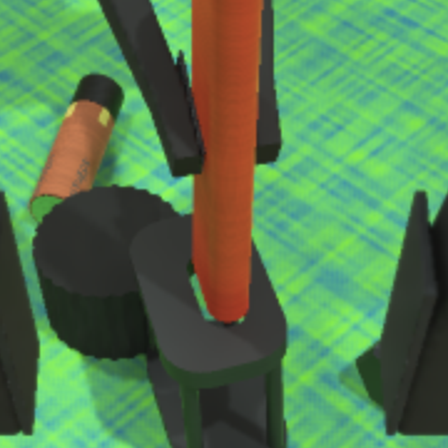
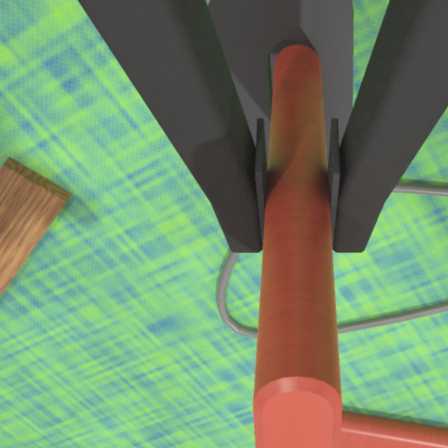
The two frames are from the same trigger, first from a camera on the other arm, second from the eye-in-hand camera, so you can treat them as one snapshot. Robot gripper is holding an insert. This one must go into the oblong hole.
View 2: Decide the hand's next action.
Swing the insert's tail end 3° to the left, pivoting on its tip. Turn it 2° anticlockwise, as seen from its tail end. Shift the insert 1.1 mm to the left. Then push it straight in.
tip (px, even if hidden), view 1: [220, 287]
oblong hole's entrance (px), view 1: [216, 288]
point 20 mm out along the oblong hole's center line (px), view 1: [212, 238]
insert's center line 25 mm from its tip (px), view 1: [221, 222]
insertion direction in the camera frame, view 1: [0.05, 0.60, 0.80]
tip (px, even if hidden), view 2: [297, 95]
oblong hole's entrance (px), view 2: [293, 93]
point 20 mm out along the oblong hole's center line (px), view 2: [287, 132]
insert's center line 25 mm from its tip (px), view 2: [297, 145]
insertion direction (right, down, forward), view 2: [0.06, -0.61, 0.79]
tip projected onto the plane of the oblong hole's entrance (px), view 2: [297, 94]
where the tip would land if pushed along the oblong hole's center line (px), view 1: [220, 288]
